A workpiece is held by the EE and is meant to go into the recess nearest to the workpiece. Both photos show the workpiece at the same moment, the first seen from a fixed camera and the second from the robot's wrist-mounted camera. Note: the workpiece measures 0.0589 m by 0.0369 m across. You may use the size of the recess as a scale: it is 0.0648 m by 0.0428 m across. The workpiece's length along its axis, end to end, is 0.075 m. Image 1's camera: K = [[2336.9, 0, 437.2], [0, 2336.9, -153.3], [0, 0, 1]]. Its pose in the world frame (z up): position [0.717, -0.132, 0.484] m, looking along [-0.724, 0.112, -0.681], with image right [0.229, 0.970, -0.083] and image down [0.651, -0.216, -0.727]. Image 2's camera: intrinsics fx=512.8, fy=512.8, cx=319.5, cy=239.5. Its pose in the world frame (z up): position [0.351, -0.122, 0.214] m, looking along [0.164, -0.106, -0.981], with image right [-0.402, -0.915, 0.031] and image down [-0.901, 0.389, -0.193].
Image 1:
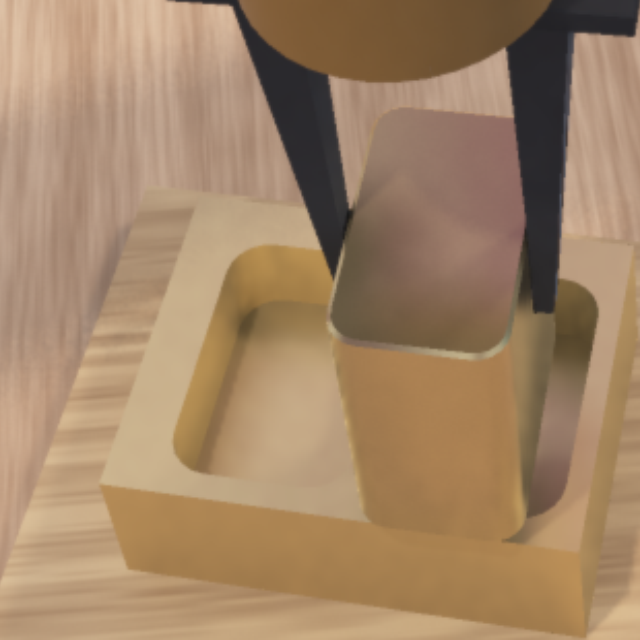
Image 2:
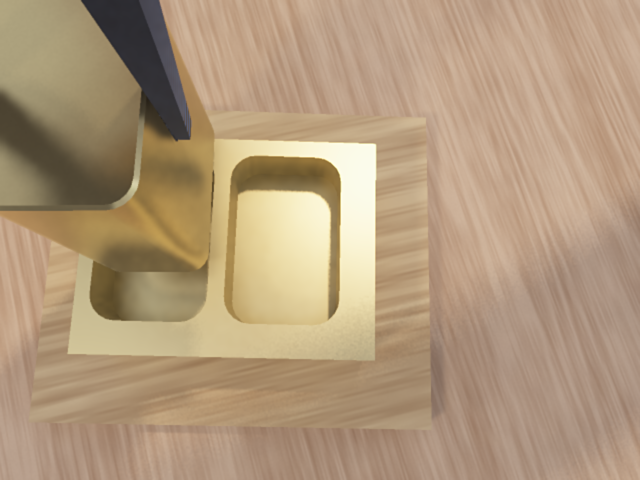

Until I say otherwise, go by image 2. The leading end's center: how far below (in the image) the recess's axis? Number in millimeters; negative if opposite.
-14
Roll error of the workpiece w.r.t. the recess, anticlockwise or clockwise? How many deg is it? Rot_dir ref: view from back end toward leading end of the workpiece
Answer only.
Anticlockwise, 1°
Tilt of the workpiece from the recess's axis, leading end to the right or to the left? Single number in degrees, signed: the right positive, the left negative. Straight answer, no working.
1
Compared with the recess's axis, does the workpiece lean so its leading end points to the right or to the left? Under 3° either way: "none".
none
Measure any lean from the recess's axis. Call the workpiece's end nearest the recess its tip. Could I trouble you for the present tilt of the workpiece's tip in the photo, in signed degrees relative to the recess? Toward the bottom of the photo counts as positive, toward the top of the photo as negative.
+3°
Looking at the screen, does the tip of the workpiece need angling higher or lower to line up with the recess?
Higher
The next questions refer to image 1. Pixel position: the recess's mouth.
(491, 386)
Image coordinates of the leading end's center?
(460, 416)
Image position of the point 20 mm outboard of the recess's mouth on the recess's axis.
(485, 336)
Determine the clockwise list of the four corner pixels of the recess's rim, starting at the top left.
(430, 263), (604, 283), (559, 523), (370, 497)
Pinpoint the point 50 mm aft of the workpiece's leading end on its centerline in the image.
(446, 293)
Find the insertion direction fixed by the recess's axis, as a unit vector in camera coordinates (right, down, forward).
[0.08, 0.73, 0.68]
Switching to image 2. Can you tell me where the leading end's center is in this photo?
(161, 193)
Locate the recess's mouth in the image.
(153, 234)
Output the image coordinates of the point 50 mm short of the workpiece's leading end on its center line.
(107, 132)
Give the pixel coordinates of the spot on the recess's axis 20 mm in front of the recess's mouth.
(136, 221)
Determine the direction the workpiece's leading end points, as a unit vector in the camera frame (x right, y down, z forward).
[-0.01, 0.24, 0.97]
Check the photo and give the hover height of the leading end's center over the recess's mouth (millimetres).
8 mm
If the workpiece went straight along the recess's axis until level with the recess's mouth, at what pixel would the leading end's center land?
(167, 199)
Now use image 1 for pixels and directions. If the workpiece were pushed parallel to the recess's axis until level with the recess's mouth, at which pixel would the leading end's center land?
(462, 435)
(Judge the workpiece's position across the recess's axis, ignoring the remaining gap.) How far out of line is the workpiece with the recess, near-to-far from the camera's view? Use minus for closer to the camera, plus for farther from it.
-12 mm
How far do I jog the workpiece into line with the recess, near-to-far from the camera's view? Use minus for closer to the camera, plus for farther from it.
+12 mm
